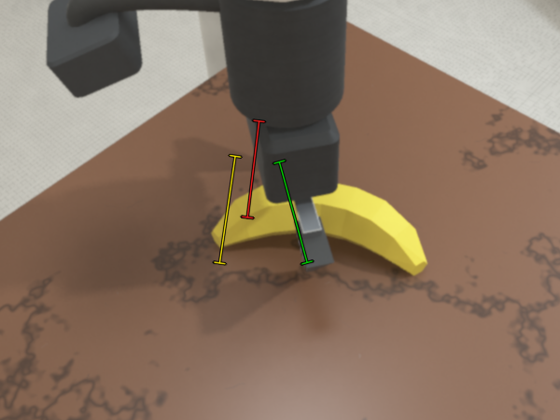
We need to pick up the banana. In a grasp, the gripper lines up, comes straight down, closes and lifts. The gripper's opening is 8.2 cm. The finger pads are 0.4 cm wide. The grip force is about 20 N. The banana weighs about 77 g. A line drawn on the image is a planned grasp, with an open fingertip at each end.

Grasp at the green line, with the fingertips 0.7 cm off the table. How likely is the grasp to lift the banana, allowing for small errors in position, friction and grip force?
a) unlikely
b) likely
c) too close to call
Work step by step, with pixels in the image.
Open fingertips: (279, 162) and (307, 262)
Way in: clear.
The fingers overlap it by 2.3 cm from their tips.
Width at the pads: 3.6 cm
Once gripped, the pads press on it about 15° from head-on.
Weight: about 77 g
Center of mass: (321, 217), 1.7 cm horizontally from the middle of where it's gripped
The pads can hold that.
Answer: b
